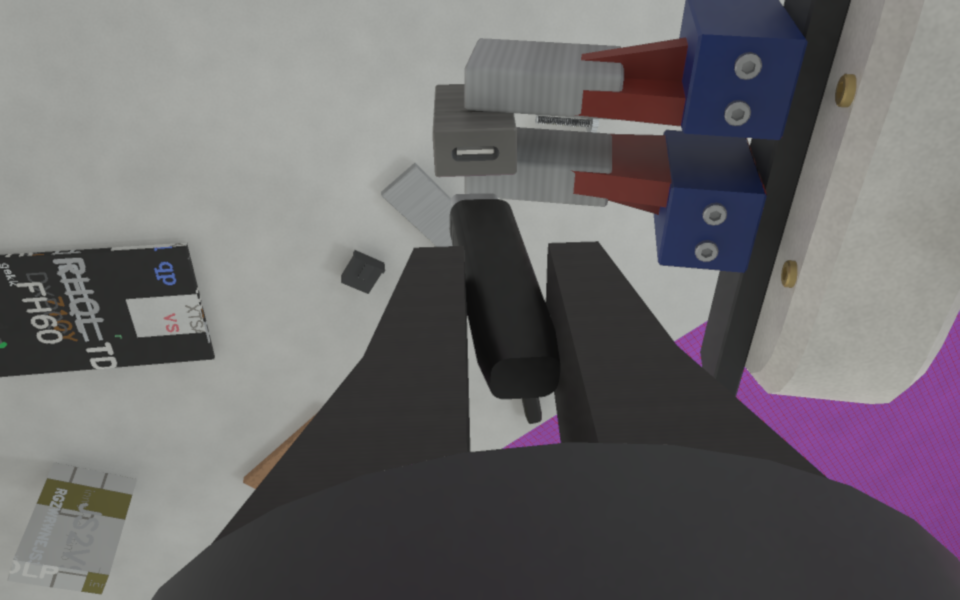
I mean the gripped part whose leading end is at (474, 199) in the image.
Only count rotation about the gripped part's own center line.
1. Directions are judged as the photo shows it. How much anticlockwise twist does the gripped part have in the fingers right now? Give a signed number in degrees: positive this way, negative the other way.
-5
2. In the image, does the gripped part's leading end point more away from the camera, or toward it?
Away
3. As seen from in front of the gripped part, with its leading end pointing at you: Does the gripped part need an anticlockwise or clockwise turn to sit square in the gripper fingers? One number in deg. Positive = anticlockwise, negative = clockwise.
-5
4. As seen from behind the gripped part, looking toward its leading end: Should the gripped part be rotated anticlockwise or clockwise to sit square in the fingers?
Anticlockwise
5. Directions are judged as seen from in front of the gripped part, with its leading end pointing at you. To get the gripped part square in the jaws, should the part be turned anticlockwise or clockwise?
Clockwise
